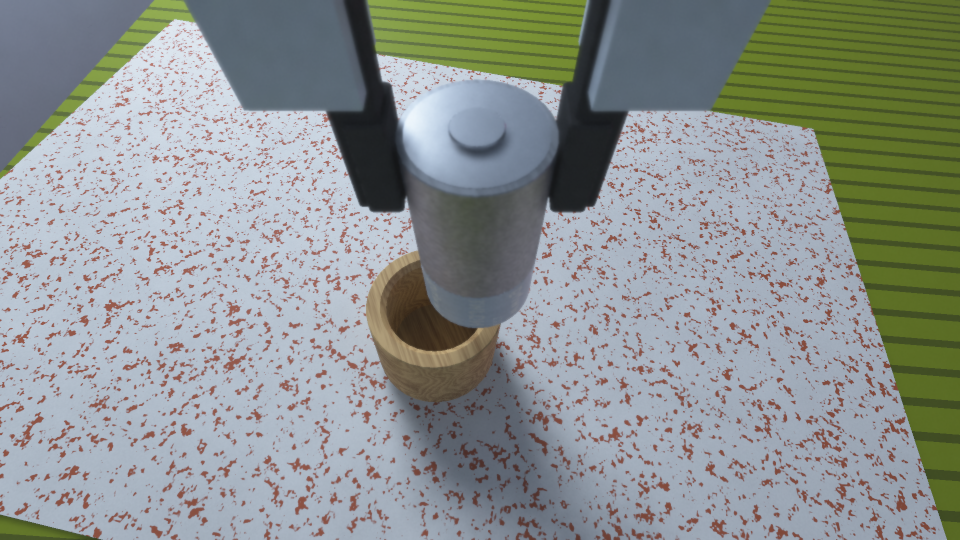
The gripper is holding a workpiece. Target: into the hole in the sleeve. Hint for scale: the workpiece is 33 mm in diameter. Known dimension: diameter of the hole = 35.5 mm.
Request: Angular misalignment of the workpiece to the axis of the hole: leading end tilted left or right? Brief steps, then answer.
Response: Leading end at (477, 280)
50 mm back along its center line: (477, 170)
If it were straight, that would be at (490, 163)
The difference has a component of 13.7 px left
At about 4.49 px/mm, that's 13.7 / 4.49 = 3.1 mm
Its upper end leans asin(3.1 / 50) = 4° that way, so its leading end points right
Answer: right
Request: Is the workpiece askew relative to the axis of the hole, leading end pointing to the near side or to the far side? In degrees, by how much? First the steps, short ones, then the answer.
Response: If it were straight, the workpiece would be seen about 32° from end-on
It's seen about 29° from end-on
Its upper end leans 32 - 29 = 3° to the near side, so its leading end points to the far side
Answer: far side, 3°
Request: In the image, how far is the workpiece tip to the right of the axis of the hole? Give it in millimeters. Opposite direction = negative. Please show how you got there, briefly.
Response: Leading end at (477, 280), hole at (435, 303)
Gap along the axis ≈ 21.4 mm
Pushed straight in, it lands at (474, 311)
Its miss has a component of 39.3 px right
Scale that way ≈ 2.79 px/mm
Offset = 39.3 / 2.79 = 14.1 mm
Answer: +14.1
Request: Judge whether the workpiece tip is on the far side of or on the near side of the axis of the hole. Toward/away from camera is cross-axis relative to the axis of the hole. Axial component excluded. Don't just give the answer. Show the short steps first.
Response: Leading end at (477, 280), hole at (435, 303)
Gap along the axis ≈ 21.4 mm
Pushed straight in, it lands at (474, 311)
Its miss has a component of 7.8 px to the near side
Scale that way ≈ 2.47 px/mm
Offset = 7.8 / 2.47 = 3.2 mm
Answer: near side
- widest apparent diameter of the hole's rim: 99 px
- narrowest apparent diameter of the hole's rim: 86 px
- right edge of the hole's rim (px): (484, 304)
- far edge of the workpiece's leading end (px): (477, 237)
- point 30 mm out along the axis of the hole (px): (433, 255)
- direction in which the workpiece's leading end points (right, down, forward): [0.00, 0.51, 0.86]
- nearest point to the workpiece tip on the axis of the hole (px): (433, 270)
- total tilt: 4°
